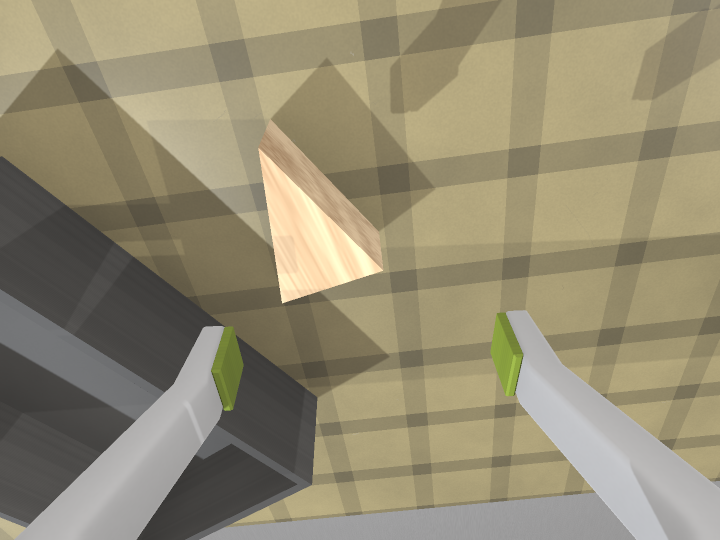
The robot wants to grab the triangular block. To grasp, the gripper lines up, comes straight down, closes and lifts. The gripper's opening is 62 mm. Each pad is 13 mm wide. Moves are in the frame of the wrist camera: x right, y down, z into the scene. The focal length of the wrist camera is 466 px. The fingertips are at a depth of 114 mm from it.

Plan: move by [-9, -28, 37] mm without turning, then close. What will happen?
It's held firmly, and lifts cleanly.

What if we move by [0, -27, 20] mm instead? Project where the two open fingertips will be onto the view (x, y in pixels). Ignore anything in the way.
[256, 239] and [473, 228]

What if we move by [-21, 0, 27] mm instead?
[193, 331] and [398, 320]
